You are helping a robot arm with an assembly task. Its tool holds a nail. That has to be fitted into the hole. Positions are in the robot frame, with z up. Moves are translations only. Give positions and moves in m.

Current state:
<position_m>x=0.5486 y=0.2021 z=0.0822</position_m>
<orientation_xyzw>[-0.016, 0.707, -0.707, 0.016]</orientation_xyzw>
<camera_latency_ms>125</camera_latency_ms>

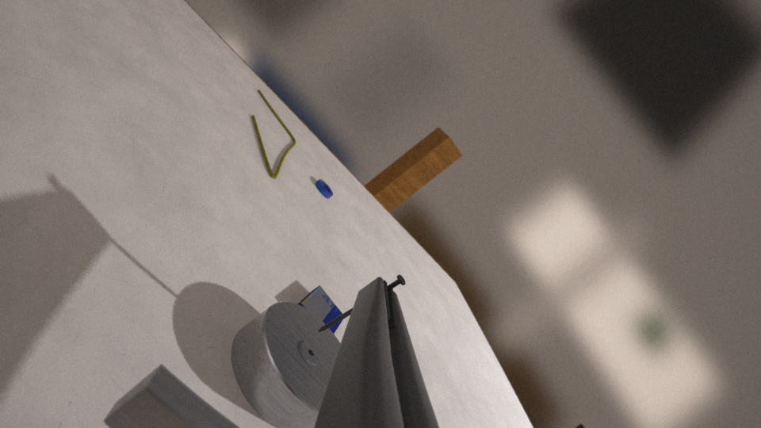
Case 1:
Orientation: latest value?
[-0.016, 0.707, -0.707, 0.016]

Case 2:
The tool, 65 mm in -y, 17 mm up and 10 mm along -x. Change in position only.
x=-0.0100 y=-0.0650 z=0.0170
